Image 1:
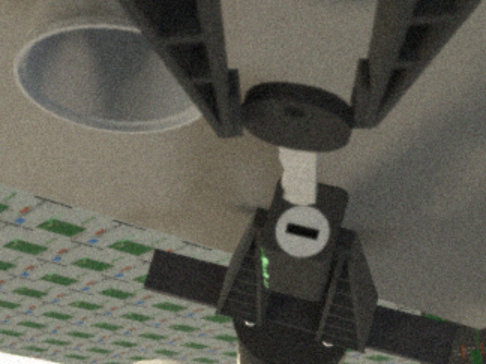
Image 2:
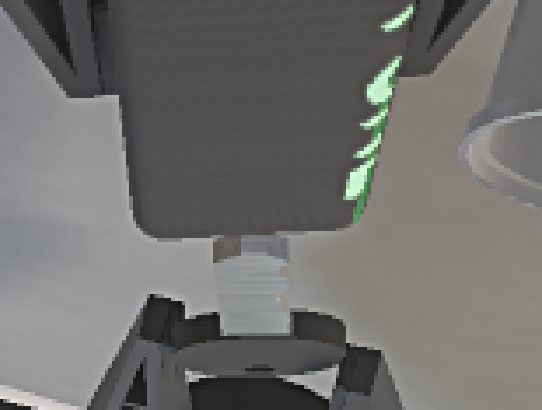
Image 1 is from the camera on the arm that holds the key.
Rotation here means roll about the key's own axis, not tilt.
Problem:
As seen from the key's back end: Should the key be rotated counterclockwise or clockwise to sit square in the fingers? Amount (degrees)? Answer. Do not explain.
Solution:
Counterclockwise, 15 degrees
